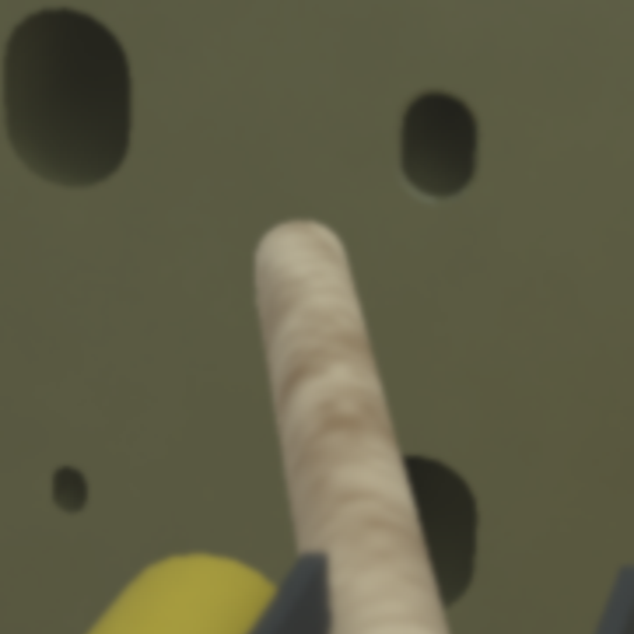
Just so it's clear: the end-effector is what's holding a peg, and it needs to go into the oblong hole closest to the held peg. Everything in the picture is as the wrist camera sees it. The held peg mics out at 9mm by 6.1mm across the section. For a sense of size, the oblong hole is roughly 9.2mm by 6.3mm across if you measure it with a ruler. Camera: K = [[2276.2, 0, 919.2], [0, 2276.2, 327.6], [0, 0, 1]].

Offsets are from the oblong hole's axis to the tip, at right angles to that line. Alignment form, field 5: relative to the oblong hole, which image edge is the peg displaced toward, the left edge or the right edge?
Left edge
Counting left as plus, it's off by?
1.1 mm
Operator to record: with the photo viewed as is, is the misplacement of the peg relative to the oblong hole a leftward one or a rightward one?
Leftward
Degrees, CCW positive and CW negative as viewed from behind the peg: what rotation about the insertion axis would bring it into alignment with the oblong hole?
-5°
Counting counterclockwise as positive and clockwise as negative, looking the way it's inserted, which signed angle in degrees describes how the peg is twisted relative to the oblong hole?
5°
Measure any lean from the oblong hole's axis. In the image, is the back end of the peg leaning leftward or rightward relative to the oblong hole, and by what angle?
Rightward, 21°
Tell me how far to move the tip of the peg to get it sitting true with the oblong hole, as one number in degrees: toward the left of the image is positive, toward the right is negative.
-21°
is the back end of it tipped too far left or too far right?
right
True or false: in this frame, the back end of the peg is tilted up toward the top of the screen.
False
